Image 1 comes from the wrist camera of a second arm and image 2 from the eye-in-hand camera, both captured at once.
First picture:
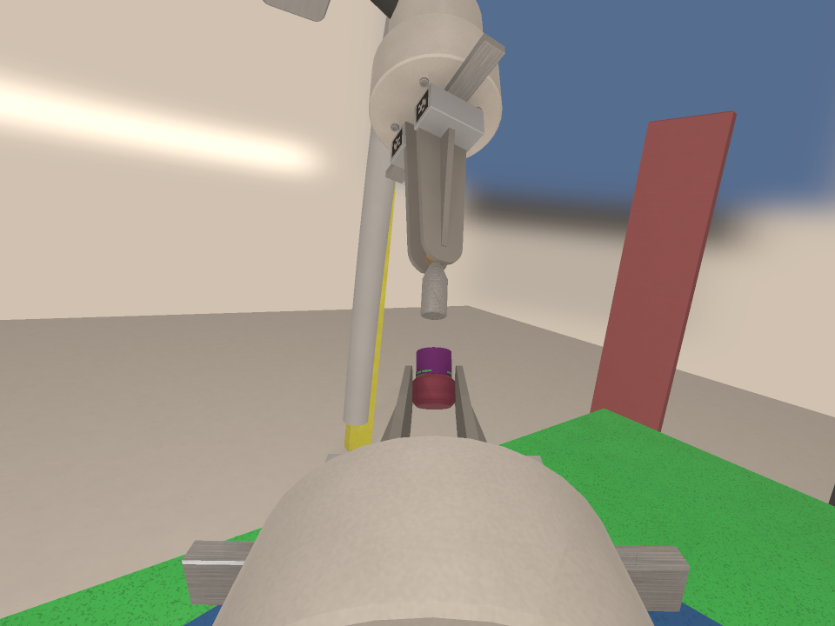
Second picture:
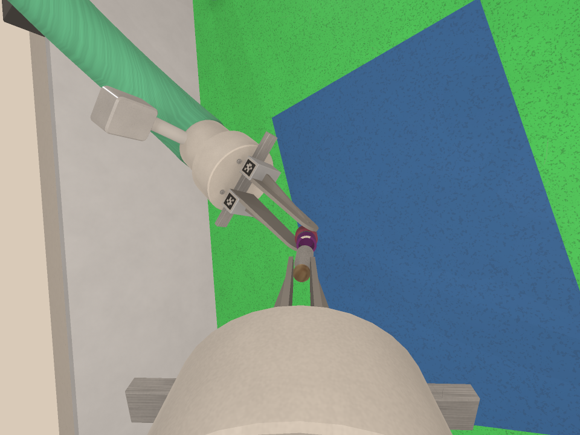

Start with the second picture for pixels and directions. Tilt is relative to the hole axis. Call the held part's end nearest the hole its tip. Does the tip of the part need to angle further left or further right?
Further left
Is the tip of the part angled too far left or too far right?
Too far right
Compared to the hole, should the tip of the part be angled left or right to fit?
Left.
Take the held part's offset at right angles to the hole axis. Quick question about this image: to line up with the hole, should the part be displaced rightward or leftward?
It should be displaced rightward.
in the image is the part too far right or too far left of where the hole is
too far left
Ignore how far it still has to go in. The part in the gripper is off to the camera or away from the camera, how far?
To the camera, 1.0 mm.
